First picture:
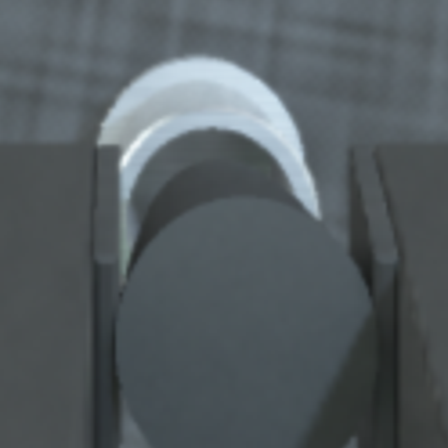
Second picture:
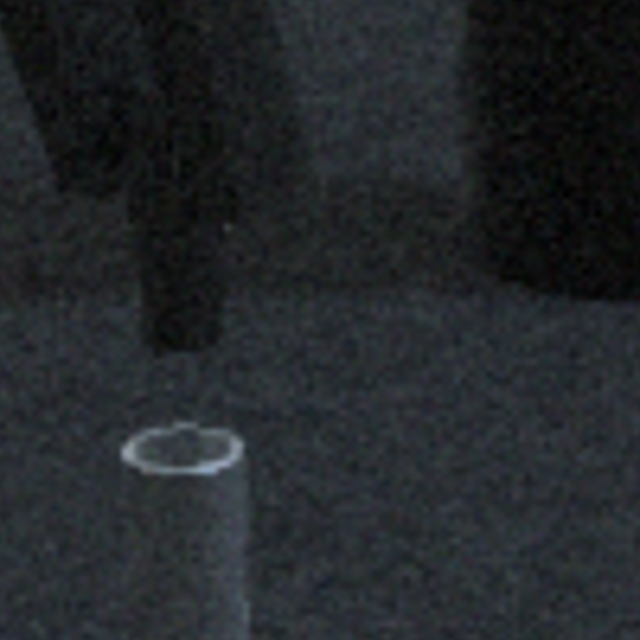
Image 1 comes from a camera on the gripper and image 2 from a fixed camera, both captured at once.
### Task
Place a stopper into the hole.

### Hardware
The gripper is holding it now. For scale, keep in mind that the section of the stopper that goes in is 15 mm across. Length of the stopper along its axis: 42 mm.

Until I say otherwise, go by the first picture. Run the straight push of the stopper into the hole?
Yes. It's lined up and straight, so push it straight in.
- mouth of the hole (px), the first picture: (213, 222)
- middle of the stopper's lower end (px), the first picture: (220, 249)
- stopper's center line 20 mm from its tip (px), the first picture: (231, 288)
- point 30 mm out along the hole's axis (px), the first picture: (226, 271)
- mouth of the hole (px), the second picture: (183, 448)
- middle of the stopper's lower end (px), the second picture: (180, 338)
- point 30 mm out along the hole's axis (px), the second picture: (178, 262)
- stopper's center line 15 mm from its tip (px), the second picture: (178, 245)
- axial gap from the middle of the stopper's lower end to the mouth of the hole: 17.8 mm
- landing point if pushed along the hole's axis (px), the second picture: (183, 448)
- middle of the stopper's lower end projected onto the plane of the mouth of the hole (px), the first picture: (213, 222)
